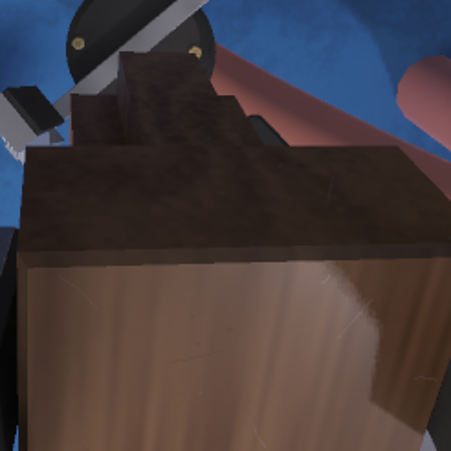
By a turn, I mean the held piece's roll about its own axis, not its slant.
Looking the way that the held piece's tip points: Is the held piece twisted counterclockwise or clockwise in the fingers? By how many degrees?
Clockwise, 6°
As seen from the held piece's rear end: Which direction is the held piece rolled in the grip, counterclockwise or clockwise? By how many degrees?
Clockwise, 6°
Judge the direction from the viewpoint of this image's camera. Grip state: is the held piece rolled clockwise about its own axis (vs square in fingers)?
Yes
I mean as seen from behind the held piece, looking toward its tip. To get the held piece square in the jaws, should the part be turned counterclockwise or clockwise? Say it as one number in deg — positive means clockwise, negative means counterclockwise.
-6
